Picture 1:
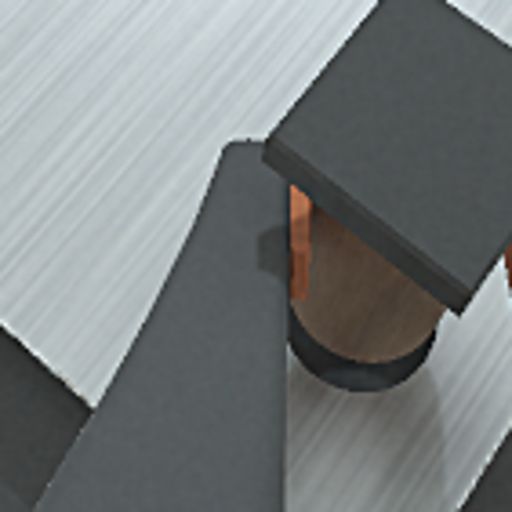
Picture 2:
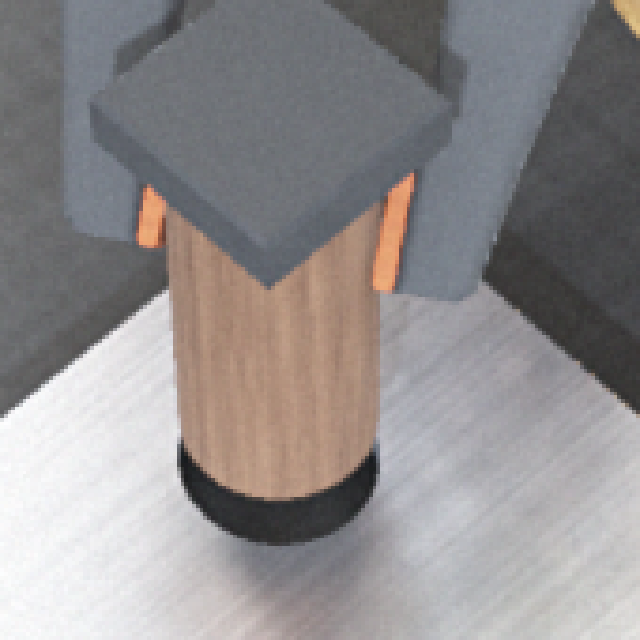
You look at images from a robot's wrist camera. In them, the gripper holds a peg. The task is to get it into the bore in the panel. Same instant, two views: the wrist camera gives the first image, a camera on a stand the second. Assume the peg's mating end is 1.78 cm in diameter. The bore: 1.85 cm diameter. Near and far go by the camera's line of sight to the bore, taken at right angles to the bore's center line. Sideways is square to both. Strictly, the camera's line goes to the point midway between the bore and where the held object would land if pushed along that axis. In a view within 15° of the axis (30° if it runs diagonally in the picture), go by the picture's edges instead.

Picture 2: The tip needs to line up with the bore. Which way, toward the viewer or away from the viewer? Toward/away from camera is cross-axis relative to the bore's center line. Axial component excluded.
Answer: Away
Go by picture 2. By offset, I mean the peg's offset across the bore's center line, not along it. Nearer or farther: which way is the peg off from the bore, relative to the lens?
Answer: Nearer
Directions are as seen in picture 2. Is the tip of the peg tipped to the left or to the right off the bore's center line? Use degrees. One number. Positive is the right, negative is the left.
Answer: +2
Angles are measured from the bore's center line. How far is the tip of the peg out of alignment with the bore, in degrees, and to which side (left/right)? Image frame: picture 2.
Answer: 2 degrees, right
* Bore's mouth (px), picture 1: (358, 306)
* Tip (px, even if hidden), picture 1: (364, 280)
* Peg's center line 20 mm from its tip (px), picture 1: (389, 224)
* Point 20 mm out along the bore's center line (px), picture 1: (374, 254)
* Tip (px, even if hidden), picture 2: (279, 422)
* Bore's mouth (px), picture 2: (278, 457)
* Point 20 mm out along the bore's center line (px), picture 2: (285, 335)
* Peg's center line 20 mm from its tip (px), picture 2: (275, 294)
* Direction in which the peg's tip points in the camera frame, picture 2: [0.00, 0.46, 0.89]
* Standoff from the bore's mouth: 7 mm
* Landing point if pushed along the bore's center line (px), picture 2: (277, 465)
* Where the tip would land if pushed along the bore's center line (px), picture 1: (358, 298)
